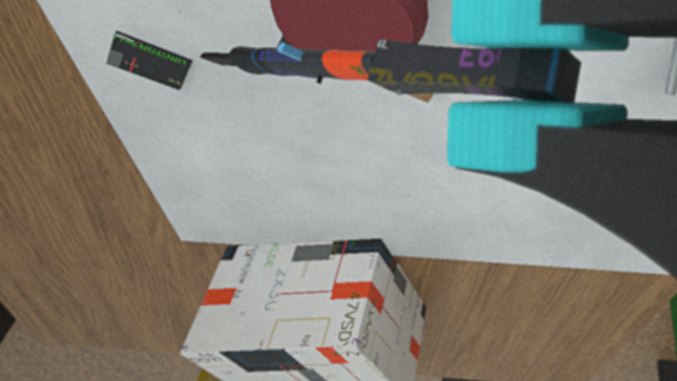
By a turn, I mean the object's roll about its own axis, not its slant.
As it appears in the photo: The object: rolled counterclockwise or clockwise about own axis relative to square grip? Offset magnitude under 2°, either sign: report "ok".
clockwise
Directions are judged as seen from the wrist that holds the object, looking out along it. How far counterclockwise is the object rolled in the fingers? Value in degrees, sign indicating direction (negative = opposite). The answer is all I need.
-18
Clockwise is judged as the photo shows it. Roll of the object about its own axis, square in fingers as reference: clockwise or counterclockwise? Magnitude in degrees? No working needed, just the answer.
clockwise, 18°
